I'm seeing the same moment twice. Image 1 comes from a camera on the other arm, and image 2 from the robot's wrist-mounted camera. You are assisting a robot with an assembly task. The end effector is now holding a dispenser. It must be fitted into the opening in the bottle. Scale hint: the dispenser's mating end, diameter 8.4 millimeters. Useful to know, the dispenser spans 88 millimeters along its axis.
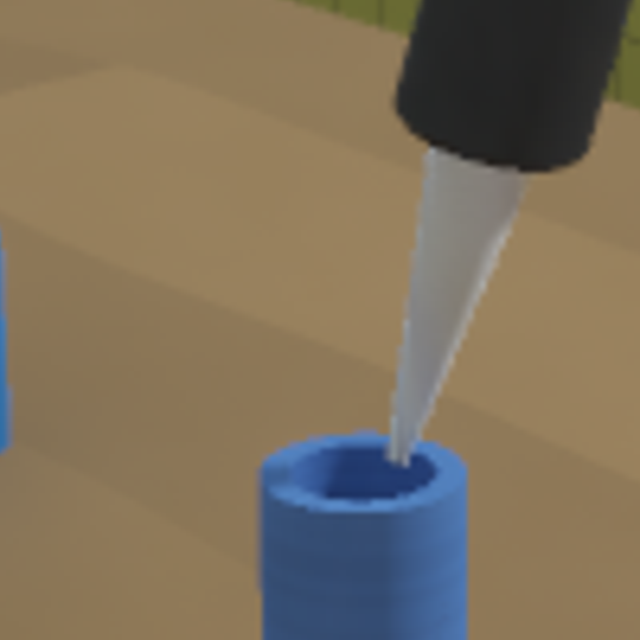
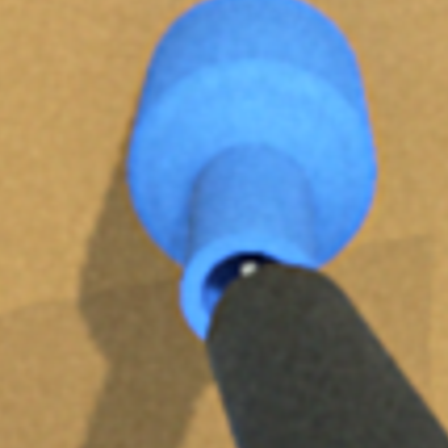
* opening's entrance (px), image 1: [362, 472]
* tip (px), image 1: [397, 459]
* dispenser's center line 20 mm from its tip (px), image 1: [465, 217]
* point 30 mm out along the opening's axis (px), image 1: [357, 92]
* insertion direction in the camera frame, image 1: [0.06, 0.92, 0.39]
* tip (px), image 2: [249, 272]
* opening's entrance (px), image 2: [250, 295]
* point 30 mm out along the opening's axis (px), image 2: [247, 438]
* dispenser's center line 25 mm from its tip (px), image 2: [279, 331]
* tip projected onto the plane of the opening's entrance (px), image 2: [249, 270]
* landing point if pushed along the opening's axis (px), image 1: [397, 463]
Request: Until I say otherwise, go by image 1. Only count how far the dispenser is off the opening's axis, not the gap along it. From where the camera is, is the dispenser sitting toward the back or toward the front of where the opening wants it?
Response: back
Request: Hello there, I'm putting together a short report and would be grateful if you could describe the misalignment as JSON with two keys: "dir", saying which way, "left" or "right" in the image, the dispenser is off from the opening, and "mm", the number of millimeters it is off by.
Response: {"dir": "right", "mm": 2.6}
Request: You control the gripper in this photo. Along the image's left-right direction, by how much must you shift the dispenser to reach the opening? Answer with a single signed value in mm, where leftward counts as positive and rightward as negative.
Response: +2.6 mm
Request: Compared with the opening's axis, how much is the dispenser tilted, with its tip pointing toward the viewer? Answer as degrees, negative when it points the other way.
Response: 0
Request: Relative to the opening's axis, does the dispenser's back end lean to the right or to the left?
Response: right
